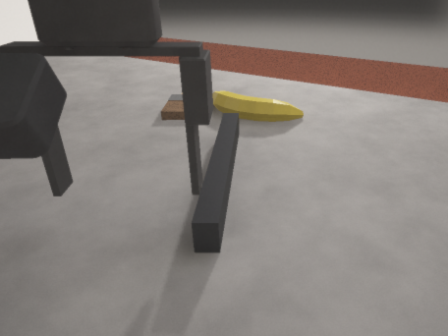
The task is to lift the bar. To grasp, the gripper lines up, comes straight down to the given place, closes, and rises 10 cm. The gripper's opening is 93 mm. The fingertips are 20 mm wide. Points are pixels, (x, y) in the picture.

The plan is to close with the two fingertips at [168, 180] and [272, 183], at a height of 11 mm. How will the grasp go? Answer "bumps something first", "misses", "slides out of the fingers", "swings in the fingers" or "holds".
holds
